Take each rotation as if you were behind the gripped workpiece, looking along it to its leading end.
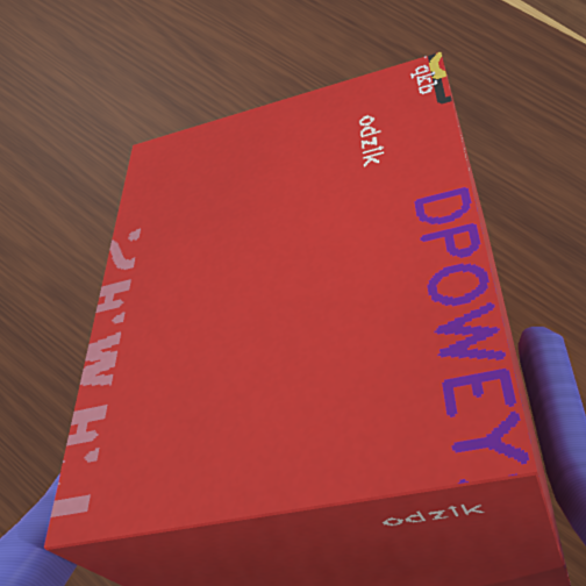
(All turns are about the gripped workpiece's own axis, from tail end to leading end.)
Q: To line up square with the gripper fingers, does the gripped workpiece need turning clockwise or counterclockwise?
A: Clockwise
